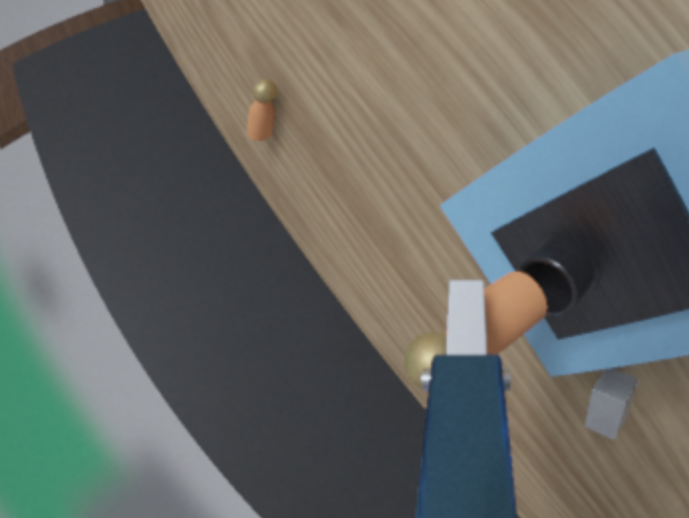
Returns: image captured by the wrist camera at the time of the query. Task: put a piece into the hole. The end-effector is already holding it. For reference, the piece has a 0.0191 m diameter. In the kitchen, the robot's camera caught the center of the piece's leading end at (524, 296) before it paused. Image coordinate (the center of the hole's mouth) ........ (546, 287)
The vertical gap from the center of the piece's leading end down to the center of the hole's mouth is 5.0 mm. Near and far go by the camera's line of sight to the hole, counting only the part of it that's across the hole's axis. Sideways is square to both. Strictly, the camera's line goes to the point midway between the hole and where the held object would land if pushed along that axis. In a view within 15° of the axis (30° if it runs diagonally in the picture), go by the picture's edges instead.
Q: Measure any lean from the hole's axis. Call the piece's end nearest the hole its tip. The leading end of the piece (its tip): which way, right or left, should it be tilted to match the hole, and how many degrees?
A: Left, 8°
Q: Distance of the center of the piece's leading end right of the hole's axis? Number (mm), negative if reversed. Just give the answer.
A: -3.0
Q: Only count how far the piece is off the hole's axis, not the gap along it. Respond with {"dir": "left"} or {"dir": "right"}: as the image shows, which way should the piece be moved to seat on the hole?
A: {"dir": "right"}
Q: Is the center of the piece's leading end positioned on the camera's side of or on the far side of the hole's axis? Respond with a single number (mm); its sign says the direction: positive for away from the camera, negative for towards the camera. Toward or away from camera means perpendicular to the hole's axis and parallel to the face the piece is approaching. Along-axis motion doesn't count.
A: 5.1
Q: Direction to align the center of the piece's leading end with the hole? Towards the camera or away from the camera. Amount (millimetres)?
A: towards, 5.1 mm
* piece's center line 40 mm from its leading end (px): (434, 361)
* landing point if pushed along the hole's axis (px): (532, 289)
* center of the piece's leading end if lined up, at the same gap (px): (538, 295)
